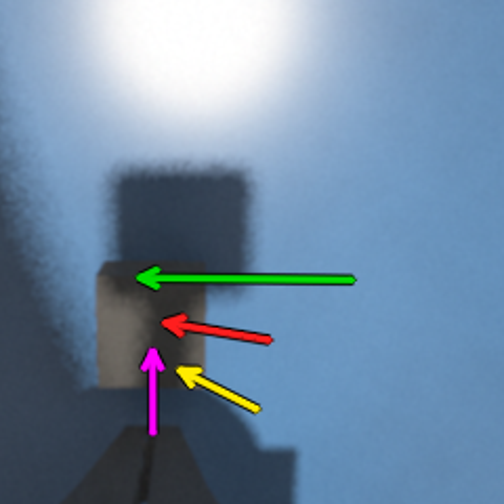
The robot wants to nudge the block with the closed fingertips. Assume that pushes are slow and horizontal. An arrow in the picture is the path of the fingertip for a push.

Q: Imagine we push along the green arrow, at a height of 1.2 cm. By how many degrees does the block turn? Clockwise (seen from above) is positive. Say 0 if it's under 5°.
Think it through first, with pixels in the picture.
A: The push goes from [351, 279] to [140, 277].
In the picture, it goes mostly left.
The center of mass is at [153, 322]. Projected to the push's height, it's at [152, 327].
The push's line passes above the center of mass.
Pushing left, above the center of mass, turns it counterclockwise.
Answer: -51
